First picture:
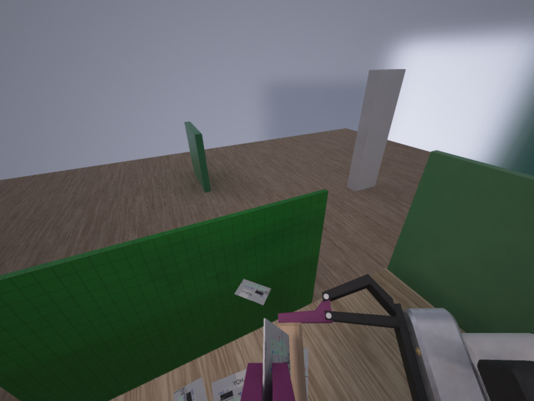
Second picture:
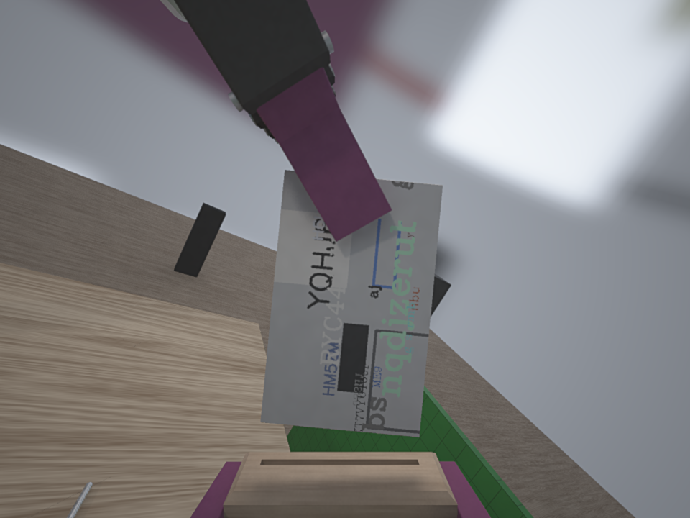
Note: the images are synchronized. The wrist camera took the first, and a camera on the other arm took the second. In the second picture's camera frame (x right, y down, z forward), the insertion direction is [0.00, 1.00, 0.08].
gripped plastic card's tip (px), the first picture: x=290, y=378
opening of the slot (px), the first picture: x=287, y=375
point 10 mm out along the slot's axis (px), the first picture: x=286, y=377
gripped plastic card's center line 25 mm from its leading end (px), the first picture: x=284, y=380
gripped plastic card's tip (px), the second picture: x=339, y=429
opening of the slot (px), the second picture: x=339, y=462
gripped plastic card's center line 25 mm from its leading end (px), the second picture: x=346, y=356
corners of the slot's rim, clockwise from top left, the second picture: x=261, y=459, x=417, y=459, x=419, y=465, x=259, y=465
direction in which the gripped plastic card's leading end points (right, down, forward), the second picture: [-0.10, 1.00, 0.00]
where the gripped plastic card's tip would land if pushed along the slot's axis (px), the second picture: x=339, y=468
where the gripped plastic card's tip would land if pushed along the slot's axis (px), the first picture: x=290, y=375
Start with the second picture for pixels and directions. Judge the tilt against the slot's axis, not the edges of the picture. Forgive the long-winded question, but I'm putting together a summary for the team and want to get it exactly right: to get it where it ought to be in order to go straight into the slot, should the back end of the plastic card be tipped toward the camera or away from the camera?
Toward
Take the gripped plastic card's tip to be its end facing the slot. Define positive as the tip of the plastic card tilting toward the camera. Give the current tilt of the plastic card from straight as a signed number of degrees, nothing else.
5
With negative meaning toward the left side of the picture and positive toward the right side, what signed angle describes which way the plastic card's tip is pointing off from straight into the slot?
-5°
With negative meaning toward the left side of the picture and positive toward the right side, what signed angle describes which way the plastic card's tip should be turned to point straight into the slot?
+5°
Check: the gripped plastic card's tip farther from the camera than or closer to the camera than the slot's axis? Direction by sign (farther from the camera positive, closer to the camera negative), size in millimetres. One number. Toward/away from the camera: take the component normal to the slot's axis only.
-2.6
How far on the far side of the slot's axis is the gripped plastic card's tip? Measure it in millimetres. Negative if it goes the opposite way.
-2.6
